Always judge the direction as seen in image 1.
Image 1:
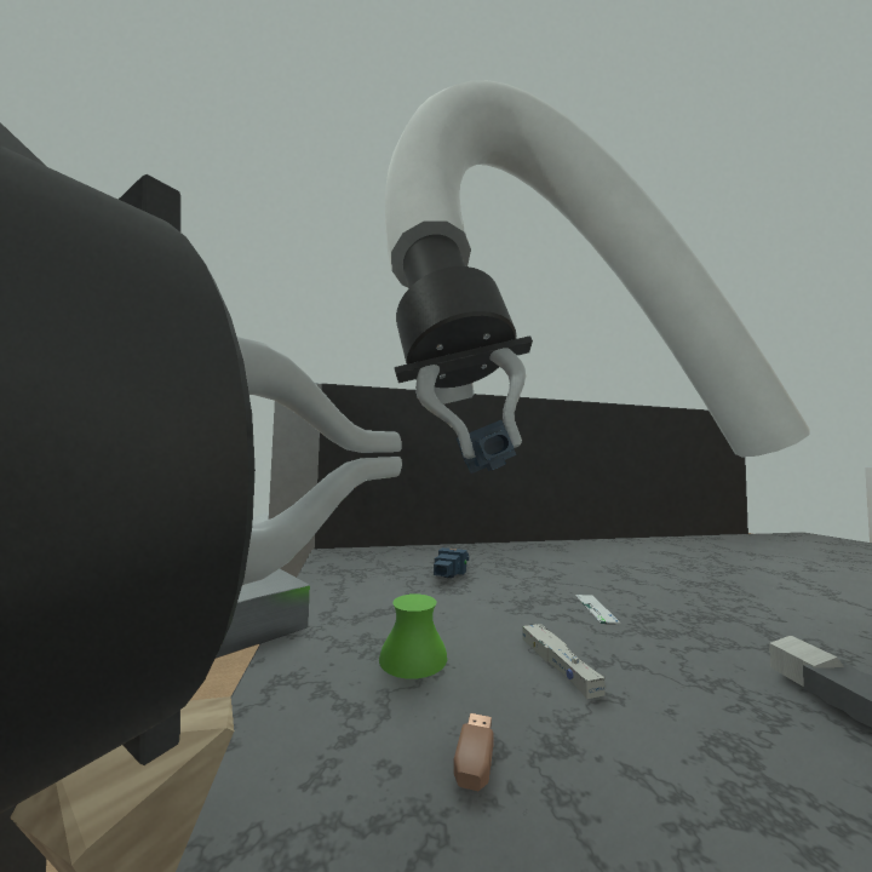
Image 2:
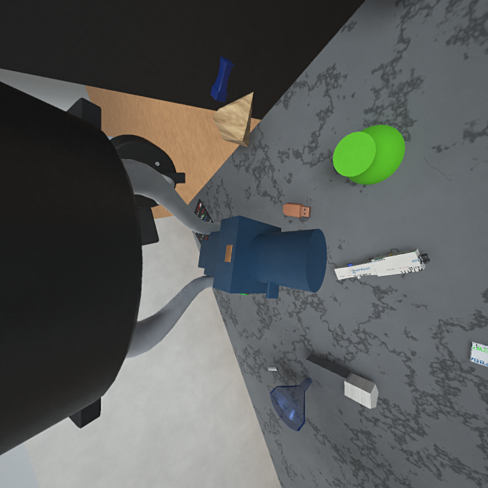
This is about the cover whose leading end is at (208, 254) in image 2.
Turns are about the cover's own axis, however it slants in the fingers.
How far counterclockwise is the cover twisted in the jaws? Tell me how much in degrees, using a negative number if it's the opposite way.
+9

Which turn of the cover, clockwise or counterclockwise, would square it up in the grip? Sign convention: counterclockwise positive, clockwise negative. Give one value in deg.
-9
